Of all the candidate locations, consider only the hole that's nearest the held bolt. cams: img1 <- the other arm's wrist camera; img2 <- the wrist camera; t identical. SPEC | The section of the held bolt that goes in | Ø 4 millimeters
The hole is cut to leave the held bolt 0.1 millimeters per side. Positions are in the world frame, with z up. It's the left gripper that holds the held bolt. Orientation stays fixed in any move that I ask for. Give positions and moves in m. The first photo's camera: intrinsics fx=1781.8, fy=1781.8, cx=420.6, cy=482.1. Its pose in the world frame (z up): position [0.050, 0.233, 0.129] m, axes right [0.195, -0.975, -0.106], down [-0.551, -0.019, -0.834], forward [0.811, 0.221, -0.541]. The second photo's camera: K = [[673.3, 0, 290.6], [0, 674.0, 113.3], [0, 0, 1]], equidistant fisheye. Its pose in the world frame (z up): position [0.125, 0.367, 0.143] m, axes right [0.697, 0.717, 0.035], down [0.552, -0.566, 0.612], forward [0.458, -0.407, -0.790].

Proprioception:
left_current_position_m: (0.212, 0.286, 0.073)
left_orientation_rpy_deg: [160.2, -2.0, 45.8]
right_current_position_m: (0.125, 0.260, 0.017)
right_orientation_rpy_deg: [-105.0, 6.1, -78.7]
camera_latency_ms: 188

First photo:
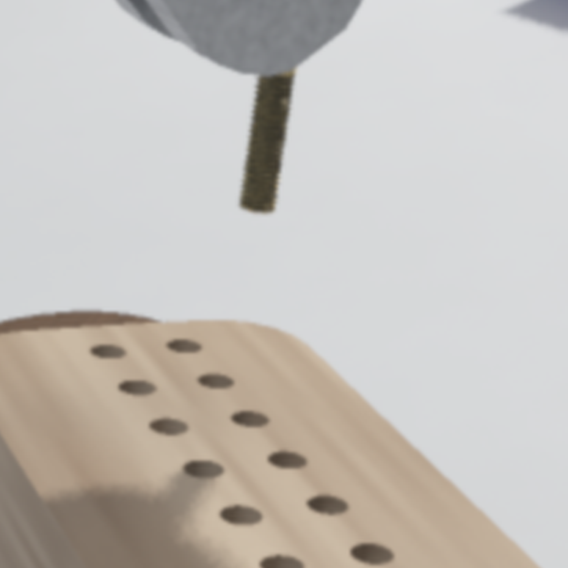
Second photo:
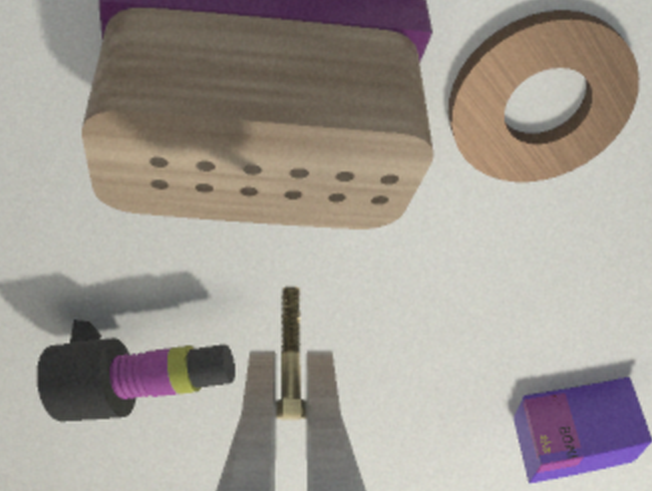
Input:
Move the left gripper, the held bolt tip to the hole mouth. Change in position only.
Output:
(-0.002, 0.004, -0.024)
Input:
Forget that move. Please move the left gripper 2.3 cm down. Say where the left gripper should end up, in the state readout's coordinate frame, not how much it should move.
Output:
(0.212, 0.286, 0.050)
